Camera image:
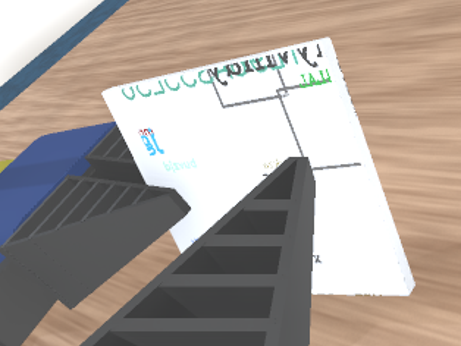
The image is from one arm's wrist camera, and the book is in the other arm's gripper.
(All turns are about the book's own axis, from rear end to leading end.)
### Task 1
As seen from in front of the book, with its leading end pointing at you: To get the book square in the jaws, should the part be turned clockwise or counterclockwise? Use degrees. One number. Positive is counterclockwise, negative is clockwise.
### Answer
17.0
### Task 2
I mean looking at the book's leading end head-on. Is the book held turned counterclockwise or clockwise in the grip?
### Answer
Clockwise
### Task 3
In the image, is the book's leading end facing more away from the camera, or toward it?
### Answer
Toward
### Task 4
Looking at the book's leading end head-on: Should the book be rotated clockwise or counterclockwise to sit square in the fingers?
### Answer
Counterclockwise
